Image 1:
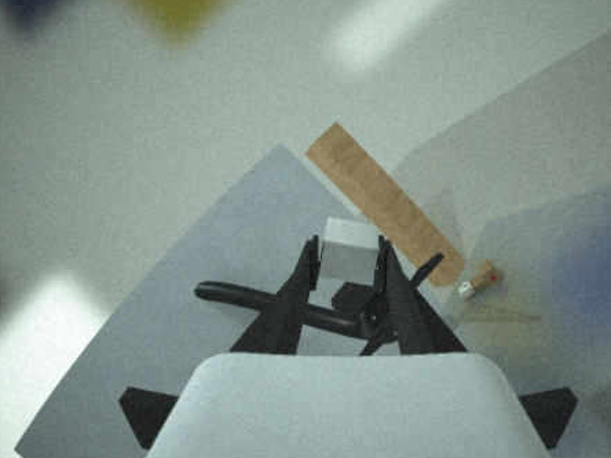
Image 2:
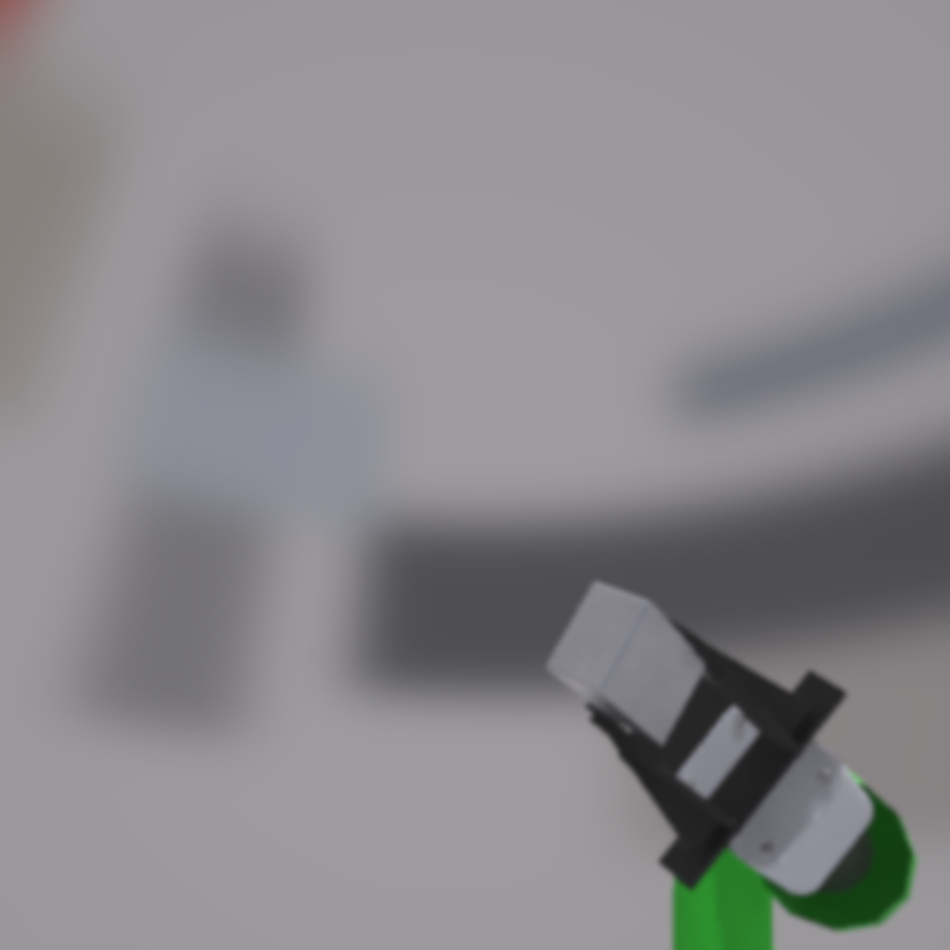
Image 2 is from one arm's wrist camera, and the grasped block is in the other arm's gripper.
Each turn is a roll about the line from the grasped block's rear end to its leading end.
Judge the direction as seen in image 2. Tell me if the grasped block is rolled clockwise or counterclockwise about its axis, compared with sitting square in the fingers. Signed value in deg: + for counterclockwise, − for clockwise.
10
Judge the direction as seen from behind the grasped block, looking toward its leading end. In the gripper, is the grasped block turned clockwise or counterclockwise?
Clockwise
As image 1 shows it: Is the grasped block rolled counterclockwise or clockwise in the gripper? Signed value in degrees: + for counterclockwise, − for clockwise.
-10
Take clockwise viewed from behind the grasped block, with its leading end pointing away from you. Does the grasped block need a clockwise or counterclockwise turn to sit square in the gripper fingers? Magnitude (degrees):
Counterclockwise, 10 degrees
